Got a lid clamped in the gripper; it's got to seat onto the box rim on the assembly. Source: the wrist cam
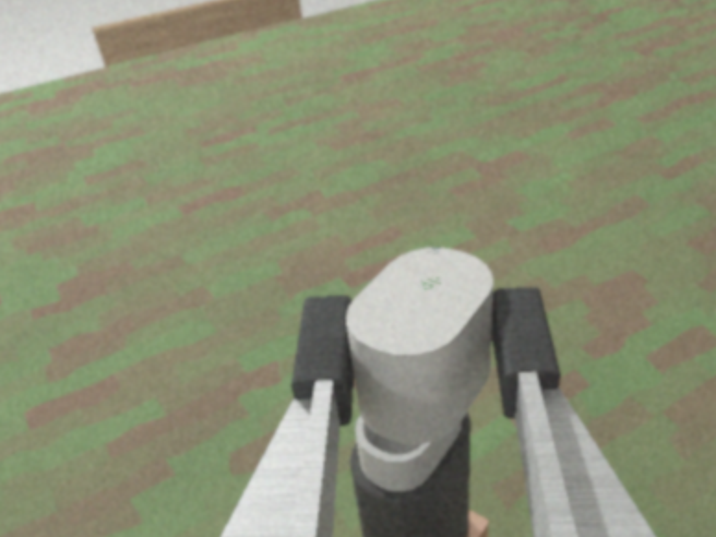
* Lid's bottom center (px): (426, 384)
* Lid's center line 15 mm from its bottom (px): (423, 334)
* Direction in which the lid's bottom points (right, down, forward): [0.05, 0.82, 0.57]
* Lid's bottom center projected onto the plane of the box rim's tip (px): (427, 415)
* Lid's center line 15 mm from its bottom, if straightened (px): (424, 338)
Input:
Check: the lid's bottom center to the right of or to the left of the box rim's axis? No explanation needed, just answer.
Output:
Right
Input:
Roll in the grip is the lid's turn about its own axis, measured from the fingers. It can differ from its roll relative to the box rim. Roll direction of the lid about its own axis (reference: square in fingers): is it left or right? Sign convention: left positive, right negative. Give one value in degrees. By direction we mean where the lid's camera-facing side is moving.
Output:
+32
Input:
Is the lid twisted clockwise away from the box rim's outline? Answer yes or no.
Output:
No
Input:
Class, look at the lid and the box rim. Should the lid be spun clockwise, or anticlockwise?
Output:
clockwise
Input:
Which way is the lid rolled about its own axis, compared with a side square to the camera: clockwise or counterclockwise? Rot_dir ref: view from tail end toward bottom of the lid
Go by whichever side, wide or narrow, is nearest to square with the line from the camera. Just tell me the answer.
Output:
Clockwise
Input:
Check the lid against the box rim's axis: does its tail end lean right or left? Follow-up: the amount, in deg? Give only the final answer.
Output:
0°
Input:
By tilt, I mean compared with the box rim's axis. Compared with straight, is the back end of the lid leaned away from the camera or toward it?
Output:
Away from the camera
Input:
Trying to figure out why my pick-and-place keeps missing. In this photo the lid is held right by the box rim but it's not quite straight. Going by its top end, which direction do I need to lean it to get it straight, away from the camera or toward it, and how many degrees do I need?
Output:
Toward the camera, 4°
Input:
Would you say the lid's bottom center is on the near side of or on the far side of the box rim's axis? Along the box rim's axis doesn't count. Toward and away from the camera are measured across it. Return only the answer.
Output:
Near side
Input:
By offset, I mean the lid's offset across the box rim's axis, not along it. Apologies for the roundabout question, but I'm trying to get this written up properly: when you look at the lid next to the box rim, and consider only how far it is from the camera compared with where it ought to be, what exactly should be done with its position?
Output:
Move it farther from the camera
